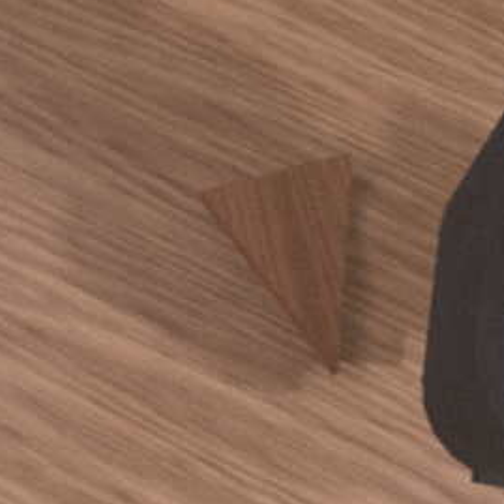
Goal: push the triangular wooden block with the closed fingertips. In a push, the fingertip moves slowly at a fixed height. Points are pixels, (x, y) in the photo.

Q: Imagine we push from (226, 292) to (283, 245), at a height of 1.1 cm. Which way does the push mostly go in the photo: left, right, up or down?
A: right

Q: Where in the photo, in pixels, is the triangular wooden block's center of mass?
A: (295, 240)

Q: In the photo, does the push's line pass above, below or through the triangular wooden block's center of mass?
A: Through it

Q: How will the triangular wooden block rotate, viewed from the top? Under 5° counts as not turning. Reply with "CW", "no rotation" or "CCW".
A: no rotation
